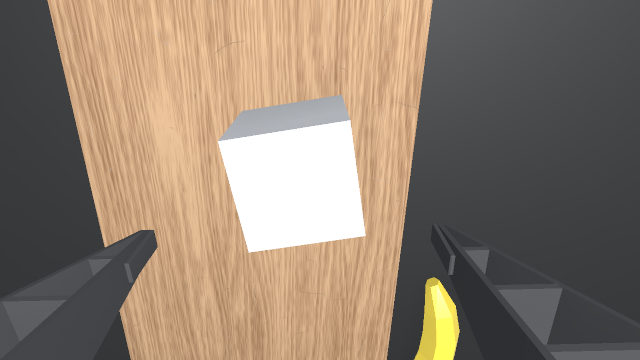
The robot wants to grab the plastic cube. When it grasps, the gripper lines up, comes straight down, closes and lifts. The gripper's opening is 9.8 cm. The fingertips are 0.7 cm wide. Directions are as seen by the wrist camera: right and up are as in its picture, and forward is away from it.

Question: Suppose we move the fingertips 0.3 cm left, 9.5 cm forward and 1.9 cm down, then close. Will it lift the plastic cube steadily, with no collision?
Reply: No.
